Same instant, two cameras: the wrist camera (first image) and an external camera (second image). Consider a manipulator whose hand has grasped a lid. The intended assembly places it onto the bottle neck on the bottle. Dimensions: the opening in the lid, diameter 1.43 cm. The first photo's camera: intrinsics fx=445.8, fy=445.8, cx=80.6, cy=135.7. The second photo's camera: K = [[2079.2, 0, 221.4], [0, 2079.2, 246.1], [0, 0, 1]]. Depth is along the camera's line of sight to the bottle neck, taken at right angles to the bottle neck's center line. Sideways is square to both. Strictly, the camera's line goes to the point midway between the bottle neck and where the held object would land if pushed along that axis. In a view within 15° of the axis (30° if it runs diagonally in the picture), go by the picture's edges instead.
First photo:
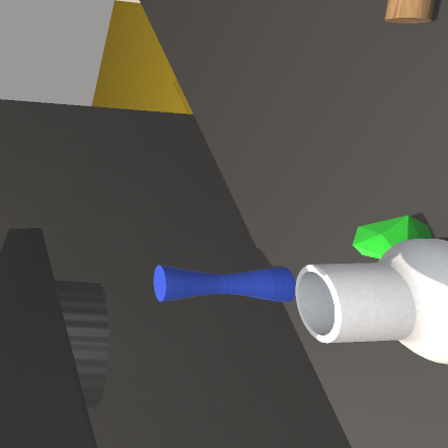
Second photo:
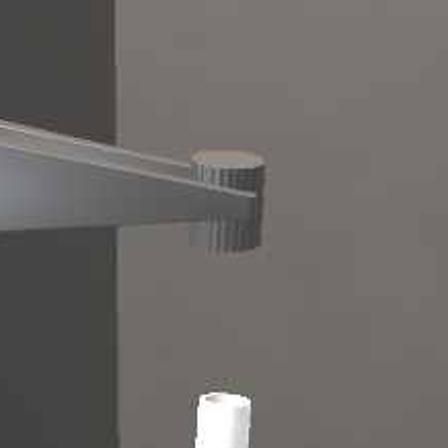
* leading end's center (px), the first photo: (95, 342)
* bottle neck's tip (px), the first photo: (315, 302)
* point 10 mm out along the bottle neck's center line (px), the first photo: (263, 304)
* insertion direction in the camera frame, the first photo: [1.00, 0.00, 0.09]
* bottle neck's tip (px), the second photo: (225, 399)
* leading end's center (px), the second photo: (224, 241)
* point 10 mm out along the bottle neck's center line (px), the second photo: (227, 362)
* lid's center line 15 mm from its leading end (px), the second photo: (226, 186)
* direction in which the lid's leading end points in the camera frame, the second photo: [-0.05, 0.96, 0.28]
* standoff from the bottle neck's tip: 41 mm
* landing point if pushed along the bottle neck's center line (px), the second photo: (213, 395)
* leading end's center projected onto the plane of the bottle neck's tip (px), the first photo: (321, 332)

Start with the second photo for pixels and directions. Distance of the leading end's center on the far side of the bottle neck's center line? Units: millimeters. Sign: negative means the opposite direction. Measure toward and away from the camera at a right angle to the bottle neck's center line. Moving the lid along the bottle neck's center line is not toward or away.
4

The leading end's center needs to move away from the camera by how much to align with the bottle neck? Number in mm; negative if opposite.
-4

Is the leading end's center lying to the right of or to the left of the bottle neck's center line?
left

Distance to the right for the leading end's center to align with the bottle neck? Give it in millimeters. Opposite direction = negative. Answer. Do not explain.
3

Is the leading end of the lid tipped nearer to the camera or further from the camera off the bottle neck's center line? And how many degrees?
7° further

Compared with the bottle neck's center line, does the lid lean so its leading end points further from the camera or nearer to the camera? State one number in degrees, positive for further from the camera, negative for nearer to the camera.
7

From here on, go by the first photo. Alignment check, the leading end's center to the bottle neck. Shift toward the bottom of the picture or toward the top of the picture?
up

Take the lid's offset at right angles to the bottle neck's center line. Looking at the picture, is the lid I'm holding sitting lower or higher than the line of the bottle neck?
lower
